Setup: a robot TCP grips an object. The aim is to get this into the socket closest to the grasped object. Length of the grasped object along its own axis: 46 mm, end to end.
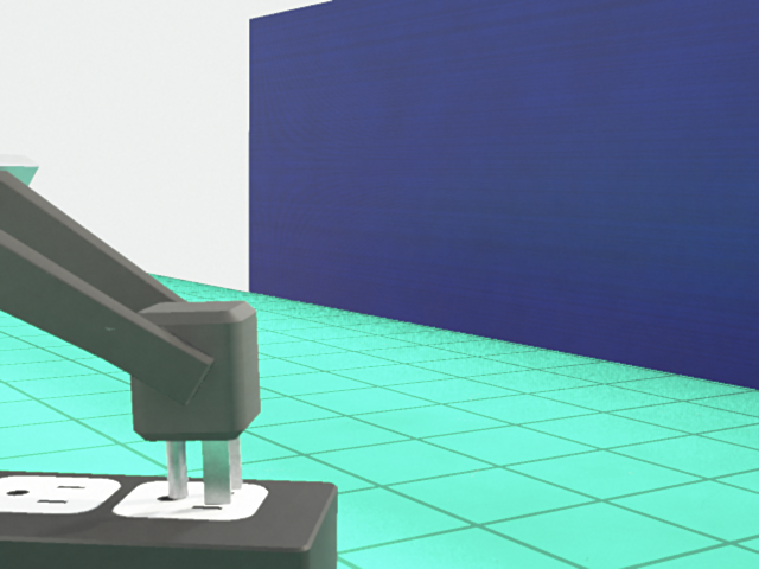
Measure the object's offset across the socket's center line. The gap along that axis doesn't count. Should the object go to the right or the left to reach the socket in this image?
The left
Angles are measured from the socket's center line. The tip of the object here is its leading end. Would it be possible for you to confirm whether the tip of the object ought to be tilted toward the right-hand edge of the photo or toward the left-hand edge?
It ought to be tilted toward the left-hand edge.
